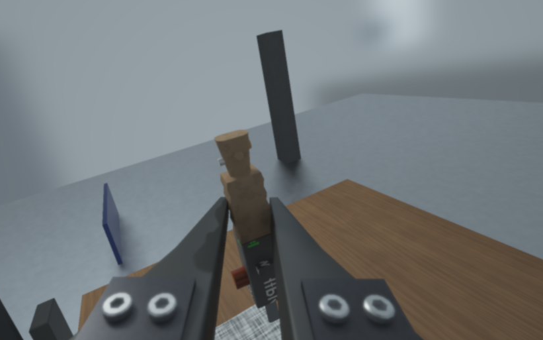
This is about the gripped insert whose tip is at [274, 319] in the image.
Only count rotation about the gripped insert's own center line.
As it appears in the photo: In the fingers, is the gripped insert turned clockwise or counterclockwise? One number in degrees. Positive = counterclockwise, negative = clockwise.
+18.9

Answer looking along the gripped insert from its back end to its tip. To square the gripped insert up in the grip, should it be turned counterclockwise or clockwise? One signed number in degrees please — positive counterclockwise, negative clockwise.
-18.9
